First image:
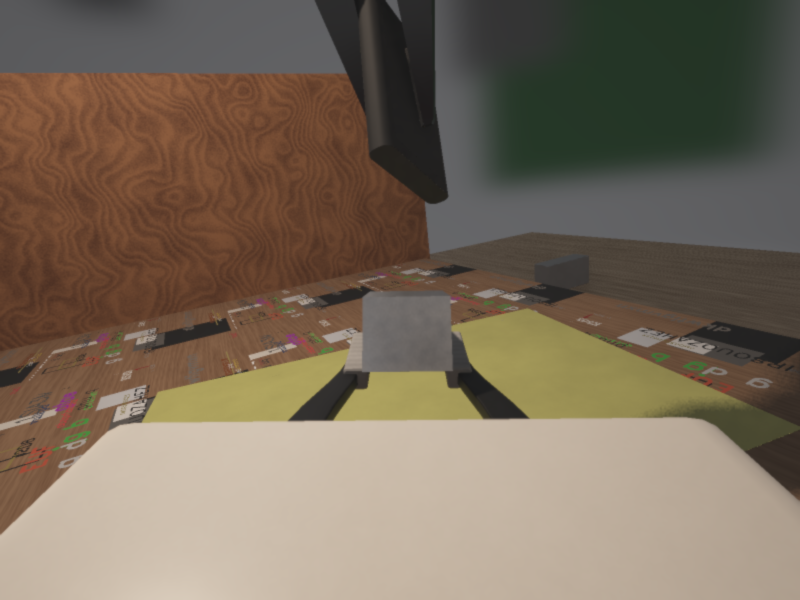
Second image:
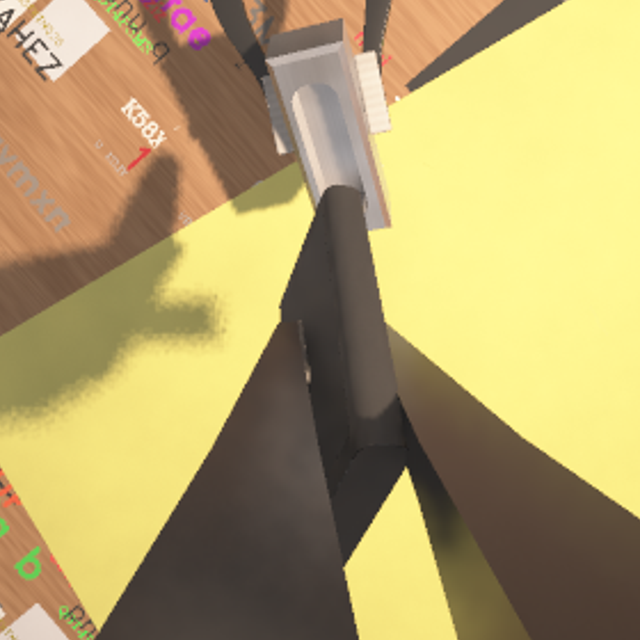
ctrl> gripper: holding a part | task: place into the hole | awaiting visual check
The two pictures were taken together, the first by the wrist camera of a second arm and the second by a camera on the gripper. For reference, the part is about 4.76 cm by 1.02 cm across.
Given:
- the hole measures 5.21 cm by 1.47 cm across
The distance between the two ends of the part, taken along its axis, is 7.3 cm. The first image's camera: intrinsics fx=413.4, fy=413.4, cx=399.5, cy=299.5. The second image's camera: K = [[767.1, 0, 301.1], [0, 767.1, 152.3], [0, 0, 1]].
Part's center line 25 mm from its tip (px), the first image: (406, 125)
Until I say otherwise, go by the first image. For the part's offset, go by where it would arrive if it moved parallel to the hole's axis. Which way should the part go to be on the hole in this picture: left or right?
left
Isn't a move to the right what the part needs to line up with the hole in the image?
No
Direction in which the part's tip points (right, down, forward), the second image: [-0.06, -0.57, 0.82]
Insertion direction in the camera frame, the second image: [0.06, -0.50, 0.87]
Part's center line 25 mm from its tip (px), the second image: (326, 326)
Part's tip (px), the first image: (412, 178)
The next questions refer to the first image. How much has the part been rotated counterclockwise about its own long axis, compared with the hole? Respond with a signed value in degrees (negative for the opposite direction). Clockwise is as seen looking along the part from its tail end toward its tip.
-32
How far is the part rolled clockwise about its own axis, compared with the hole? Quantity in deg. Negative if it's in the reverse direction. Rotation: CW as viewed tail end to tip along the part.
32
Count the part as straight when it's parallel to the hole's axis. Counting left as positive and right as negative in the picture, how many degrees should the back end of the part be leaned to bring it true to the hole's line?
-5°
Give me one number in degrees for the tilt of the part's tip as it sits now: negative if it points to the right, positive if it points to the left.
-5°
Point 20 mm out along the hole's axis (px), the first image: (407, 256)
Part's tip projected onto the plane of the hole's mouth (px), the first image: (415, 309)
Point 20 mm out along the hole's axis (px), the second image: (329, 189)
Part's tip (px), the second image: (318, 254)
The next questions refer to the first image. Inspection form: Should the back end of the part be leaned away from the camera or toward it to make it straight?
The back end should be leaned 7° toward the camera.
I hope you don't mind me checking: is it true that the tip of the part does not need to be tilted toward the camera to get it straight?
Yes
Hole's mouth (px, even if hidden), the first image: (408, 309)
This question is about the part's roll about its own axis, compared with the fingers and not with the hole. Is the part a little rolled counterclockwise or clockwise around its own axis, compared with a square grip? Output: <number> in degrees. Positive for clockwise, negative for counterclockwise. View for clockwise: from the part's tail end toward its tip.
15
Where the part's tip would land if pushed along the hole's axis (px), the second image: (323, 157)
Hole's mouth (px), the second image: (331, 155)
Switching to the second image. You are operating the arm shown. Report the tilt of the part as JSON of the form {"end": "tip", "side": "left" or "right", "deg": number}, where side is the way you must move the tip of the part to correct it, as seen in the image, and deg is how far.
{"end": "tip", "side": "right", "deg": 7}
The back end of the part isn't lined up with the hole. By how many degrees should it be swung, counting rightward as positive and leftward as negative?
-7°
